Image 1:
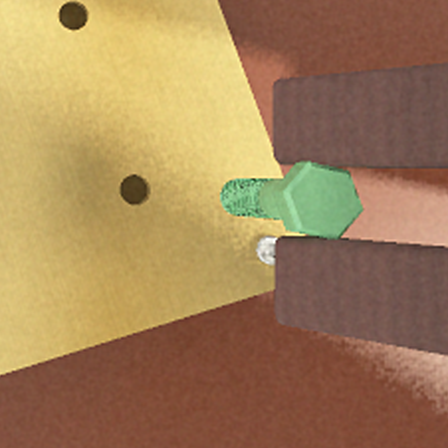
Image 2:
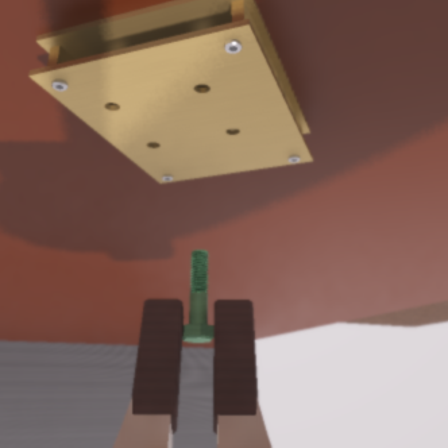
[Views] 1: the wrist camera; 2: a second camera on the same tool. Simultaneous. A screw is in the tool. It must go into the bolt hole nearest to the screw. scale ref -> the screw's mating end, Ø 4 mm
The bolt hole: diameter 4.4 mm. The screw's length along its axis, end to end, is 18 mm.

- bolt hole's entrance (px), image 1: (135,190)
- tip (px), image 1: (237,197)
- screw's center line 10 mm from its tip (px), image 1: (281,199)
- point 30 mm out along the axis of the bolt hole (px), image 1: (199,195)
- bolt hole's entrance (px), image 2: (202,88)
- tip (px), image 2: (199,252)
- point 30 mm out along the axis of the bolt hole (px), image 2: (201,196)
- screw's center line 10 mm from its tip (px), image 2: (198,298)
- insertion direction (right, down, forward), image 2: [-0.01, -0.88, 0.48]
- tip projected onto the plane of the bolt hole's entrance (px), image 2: (201,88)
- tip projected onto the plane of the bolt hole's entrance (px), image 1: (134,189)
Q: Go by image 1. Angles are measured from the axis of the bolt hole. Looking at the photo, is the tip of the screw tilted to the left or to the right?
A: To the left.
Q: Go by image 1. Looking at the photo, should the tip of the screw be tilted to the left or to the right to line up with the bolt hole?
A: To the right.
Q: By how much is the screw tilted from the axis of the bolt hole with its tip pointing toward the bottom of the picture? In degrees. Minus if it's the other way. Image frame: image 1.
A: 1
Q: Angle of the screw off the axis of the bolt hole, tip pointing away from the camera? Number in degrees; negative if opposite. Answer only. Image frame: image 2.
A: 4
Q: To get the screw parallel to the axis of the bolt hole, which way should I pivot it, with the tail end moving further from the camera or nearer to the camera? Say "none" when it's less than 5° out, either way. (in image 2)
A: none
